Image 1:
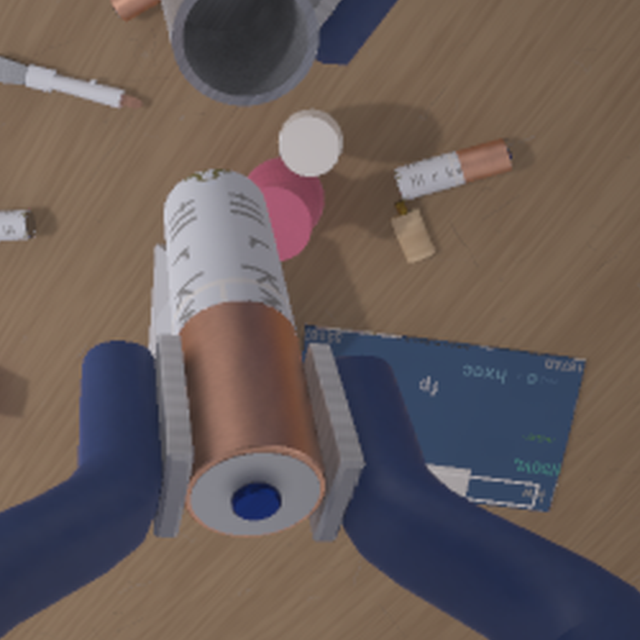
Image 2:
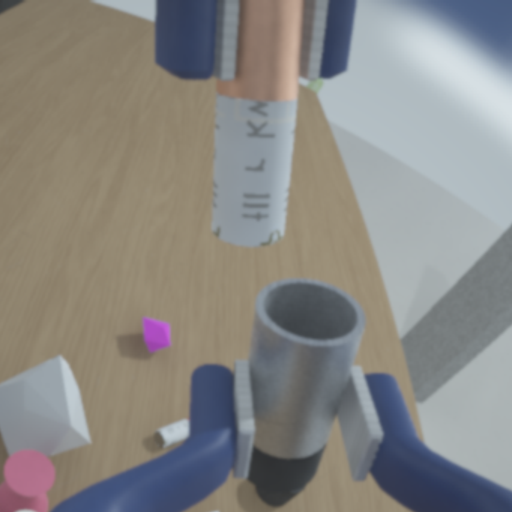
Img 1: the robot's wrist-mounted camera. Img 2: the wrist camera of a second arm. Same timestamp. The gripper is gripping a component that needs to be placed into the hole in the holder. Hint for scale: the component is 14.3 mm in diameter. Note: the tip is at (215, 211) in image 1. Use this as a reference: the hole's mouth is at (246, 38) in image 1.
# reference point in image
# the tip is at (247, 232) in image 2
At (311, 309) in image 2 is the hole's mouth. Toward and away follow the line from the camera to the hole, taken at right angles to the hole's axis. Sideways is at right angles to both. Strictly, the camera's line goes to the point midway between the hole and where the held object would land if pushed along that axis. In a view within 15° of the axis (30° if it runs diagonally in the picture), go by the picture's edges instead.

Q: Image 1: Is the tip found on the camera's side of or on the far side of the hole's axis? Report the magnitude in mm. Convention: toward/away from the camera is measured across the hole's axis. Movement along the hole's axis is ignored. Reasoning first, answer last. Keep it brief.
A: Image 1: tip at (215, 211), hole at (246, 38)
Image 2: tip at (247, 232), hole at (311, 309)
Let g be the gap along the axis, d the offset away from image 1's camera, and s the offset to the right in image 1
s ≈ -10.9 mm
In image 1 it looks 20.1 mm out along the axis: 0.35 g + 0.93 d + 0.12 s = 20.1
In image 2 it looks 12.6 mm out along the axis: 0.82 g + 0.26 d - 0.52 s = 12.6
Solving: g = 1.3 mm, d = 22.5 mm
Answer: 22.5 mm to the far side
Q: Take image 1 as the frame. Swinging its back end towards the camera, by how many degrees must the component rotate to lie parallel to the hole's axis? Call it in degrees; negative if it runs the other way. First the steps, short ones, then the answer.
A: Tip at (215, 211)
50 mm back along its center line: (255, 496)
If it were straight, that would be at (267, 474)
The difference has a component of 19.6 px away from the camera
At about 6.98 px/mm, that's 19.6 / 6.98 = 2.8 mm
Its back end leans asin(2.8 / 50) = 3° that way, so its tip points towards the camera
Answer: 3
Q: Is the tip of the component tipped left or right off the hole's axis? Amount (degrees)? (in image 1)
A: 2 degrees right
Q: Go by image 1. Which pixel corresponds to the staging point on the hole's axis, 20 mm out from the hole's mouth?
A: (273, 97)
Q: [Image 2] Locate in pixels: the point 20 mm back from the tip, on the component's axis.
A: (254, 136)
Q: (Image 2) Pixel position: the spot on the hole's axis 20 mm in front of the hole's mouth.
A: (332, 203)
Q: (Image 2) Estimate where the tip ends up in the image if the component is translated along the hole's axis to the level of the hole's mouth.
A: (247, 238)
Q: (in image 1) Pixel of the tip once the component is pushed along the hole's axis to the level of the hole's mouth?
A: (214, 206)
